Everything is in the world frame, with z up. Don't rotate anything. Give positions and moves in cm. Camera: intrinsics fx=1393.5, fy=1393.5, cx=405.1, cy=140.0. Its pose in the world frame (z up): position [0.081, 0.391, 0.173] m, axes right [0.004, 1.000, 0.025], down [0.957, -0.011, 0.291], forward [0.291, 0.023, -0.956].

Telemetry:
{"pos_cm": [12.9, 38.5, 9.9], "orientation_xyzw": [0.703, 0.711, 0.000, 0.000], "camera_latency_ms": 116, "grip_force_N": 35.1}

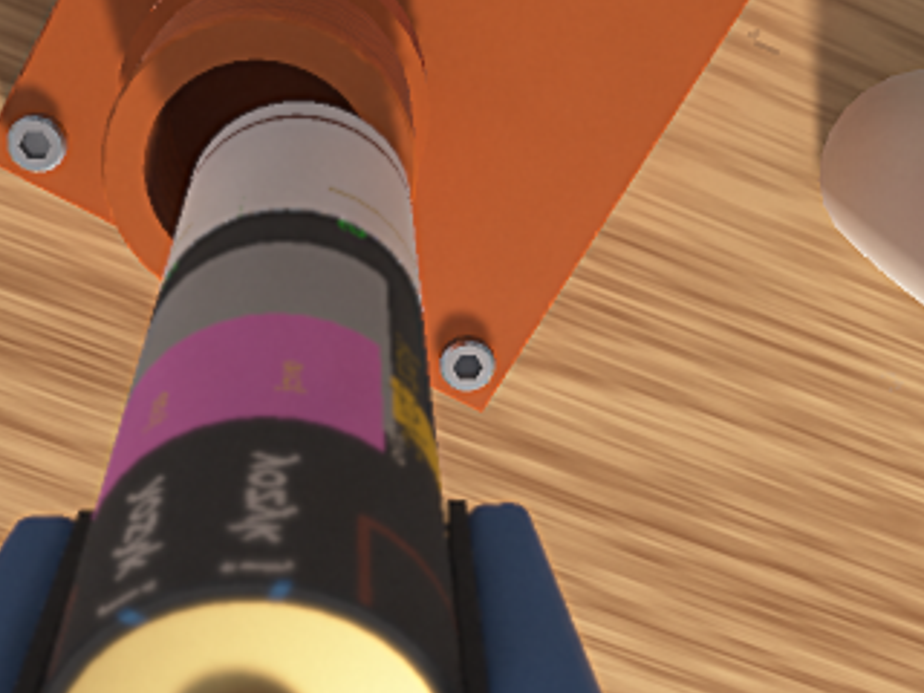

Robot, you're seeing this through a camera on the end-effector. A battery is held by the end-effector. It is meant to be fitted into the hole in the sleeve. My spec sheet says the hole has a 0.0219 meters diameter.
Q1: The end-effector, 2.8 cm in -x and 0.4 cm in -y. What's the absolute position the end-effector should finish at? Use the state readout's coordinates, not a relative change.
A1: [10.1, 38.1, 9.9]
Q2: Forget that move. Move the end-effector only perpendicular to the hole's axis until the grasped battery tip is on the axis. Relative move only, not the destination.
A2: [-0.3, -0.4, 0.0]
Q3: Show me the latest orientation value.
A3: [0.703, 0.711, 0.000, 0.000]
